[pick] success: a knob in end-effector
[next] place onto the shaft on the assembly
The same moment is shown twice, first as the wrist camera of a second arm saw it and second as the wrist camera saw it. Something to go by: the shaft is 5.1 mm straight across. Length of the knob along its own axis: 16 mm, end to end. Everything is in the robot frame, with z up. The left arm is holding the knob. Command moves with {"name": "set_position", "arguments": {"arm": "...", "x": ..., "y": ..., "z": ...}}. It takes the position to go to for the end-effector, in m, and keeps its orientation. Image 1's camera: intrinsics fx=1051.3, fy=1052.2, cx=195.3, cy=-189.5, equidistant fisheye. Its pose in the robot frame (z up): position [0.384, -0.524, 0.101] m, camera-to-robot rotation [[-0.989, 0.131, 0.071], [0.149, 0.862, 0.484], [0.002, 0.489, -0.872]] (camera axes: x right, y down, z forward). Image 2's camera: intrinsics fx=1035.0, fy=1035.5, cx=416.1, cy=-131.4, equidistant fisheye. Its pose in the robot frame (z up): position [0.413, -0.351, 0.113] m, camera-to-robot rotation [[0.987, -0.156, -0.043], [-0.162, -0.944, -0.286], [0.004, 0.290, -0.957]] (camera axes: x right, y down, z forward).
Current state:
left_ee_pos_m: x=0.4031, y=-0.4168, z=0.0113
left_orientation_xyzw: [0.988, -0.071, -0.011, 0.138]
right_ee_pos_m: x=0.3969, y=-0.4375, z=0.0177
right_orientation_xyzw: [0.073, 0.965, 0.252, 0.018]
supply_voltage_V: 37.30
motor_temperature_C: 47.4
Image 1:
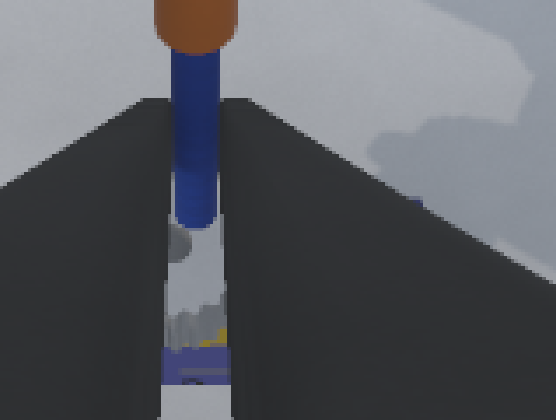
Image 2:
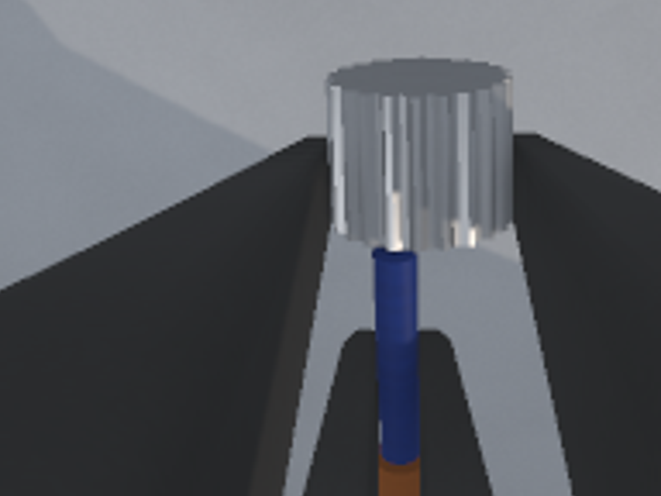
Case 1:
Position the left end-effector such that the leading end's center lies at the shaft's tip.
{"name": "set_position", "arguments": {"arm": "left", "x": 0.3994, "y": -0.4207, "z": 0.0104}}
